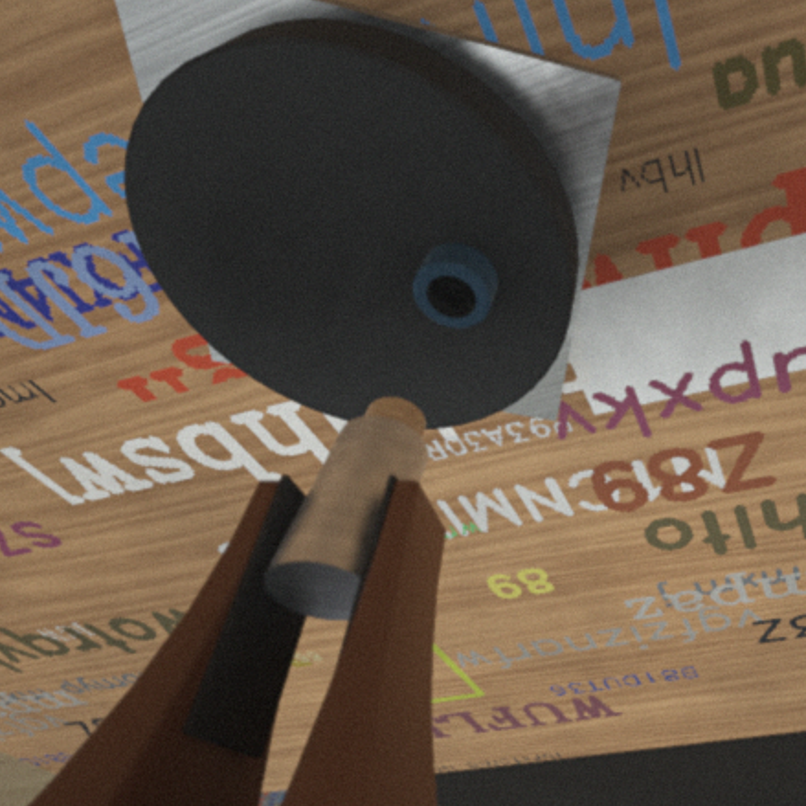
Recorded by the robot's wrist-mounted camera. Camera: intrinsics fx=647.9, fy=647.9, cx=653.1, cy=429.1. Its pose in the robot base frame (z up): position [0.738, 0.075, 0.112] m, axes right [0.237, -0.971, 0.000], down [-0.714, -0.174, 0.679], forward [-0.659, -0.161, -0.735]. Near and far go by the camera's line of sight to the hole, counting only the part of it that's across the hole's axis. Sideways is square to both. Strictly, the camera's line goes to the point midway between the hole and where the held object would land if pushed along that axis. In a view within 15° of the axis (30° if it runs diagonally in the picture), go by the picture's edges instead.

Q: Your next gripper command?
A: It's lined up and straight, so slide it straight in.
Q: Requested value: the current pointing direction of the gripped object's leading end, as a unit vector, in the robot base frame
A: [0.00, 0.00, -1.00]
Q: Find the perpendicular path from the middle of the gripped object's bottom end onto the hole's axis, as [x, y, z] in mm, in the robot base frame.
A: [0.1, -0.2, 0.0]
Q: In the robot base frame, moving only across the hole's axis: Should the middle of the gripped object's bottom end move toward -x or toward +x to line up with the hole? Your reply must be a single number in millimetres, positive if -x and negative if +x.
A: -0.1
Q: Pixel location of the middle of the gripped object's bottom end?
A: (397, 417)
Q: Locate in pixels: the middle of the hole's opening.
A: (451, 297)
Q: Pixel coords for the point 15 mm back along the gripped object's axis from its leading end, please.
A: (357, 508)
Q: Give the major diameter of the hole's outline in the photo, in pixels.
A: 52
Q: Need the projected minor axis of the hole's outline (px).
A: 40
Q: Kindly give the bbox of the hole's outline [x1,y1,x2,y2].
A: [426, 275, 476, 318]
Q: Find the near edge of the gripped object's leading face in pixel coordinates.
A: (405, 399)
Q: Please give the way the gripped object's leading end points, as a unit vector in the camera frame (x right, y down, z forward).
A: [0.00, -0.68, 0.73]
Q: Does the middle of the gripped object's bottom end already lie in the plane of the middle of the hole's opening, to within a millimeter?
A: no
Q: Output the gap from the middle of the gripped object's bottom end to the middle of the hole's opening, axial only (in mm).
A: 28.7
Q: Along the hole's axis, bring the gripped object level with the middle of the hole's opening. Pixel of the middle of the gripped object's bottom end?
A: (449, 297)
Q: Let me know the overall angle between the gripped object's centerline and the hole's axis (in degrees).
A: 0
